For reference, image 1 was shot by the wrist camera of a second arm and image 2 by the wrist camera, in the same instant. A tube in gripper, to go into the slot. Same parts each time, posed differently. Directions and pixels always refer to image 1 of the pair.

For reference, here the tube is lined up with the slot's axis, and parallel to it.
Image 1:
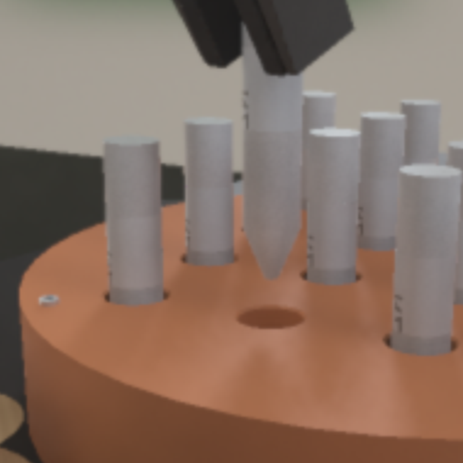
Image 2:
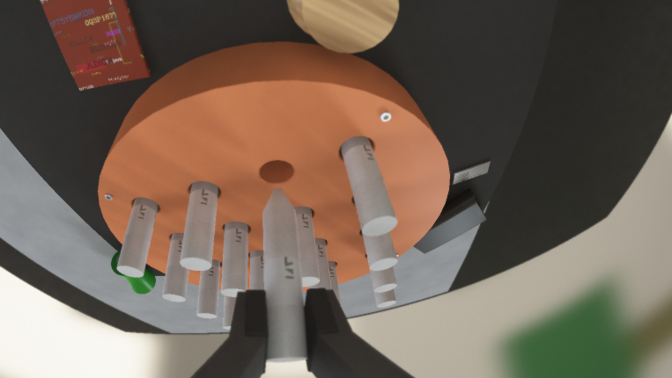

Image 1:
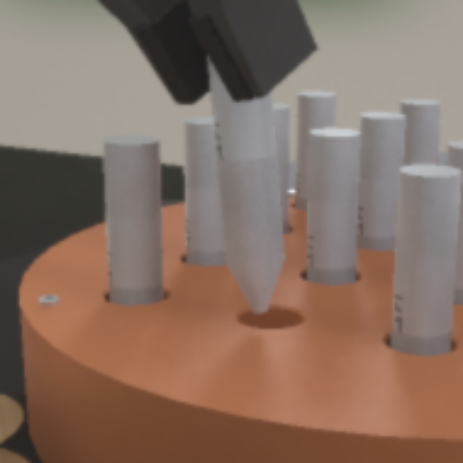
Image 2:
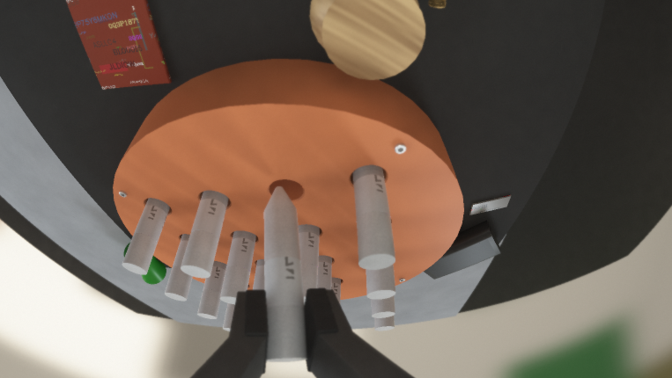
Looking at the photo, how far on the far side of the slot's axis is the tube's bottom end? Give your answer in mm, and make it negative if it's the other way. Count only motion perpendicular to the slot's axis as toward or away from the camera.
-7.6
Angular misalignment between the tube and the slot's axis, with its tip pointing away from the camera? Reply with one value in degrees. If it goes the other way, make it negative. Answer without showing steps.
-5.8
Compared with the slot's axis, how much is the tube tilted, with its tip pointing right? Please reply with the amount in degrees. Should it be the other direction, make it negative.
+5.0
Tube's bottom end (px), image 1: (259,311)
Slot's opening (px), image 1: (270,316)
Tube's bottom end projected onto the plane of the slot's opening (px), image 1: (259,326)

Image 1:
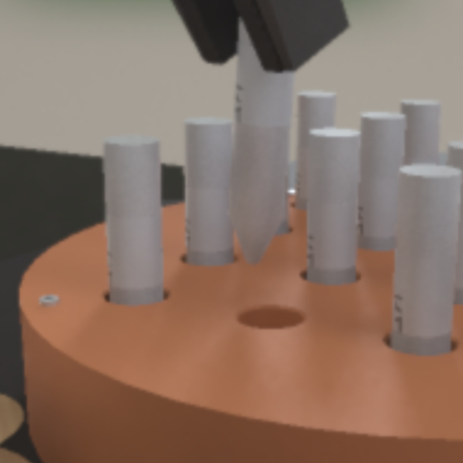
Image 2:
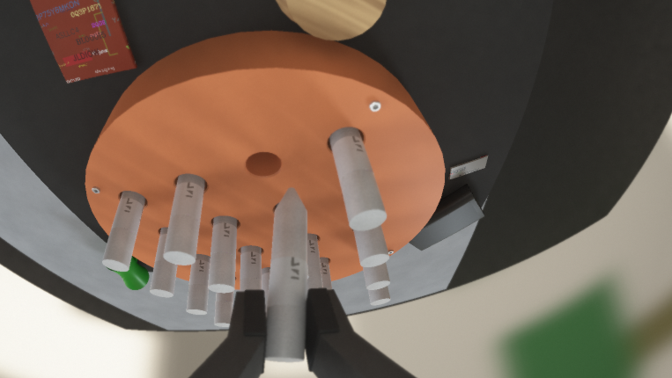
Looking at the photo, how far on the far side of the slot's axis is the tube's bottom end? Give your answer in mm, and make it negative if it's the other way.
+14.0
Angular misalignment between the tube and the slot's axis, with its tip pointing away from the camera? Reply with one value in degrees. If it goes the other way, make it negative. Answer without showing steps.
+4.3
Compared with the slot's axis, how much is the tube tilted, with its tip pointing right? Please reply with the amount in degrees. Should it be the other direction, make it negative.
-3.6
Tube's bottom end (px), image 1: (252,261)
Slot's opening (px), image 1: (270,316)
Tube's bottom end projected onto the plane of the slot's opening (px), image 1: (252,300)

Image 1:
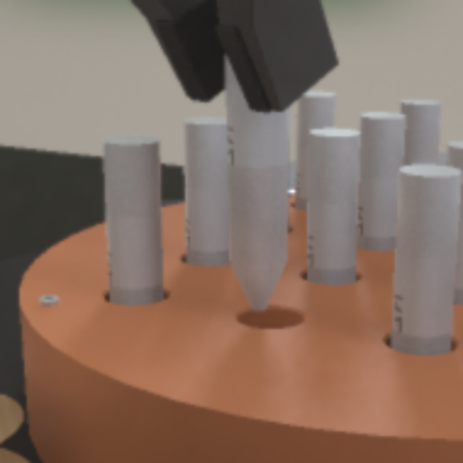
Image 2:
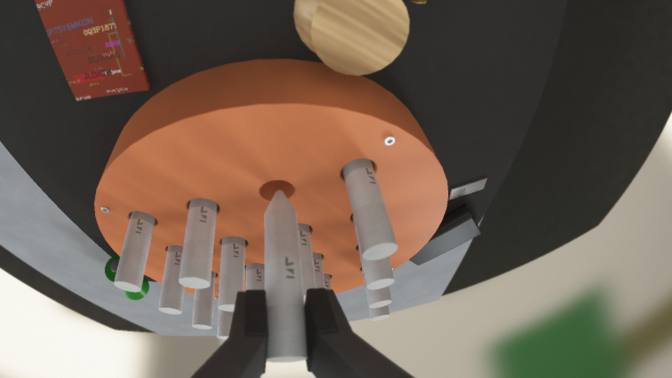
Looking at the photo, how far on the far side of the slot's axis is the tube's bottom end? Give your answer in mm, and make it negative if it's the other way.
-1.9
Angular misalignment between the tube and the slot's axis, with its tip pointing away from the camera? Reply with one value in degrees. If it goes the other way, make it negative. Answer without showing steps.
+1.9
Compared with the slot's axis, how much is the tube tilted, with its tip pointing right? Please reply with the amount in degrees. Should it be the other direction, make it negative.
+0.9
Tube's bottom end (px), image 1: (259,308)
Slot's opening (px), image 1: (270,316)
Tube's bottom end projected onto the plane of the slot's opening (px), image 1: (259,318)

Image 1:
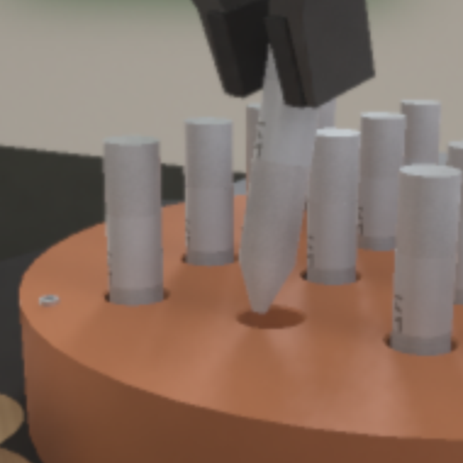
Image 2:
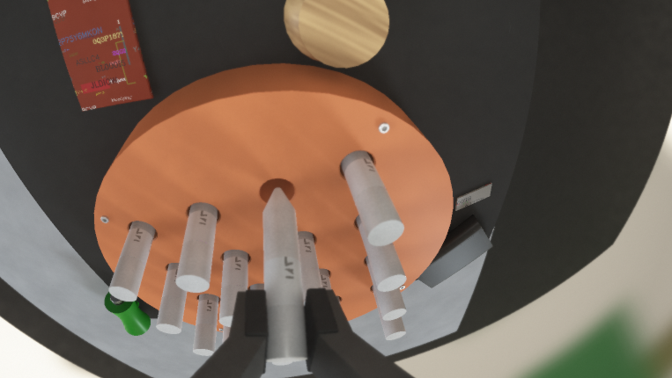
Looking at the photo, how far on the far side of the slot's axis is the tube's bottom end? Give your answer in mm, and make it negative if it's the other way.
-3.0
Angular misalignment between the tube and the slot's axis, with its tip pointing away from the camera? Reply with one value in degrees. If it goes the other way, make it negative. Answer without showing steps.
-7.0
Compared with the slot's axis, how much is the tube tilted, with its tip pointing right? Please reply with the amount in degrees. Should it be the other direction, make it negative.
-8.2
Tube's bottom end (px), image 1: (259,311)
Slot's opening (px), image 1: (270,316)
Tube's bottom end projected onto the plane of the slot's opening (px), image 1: (259,320)
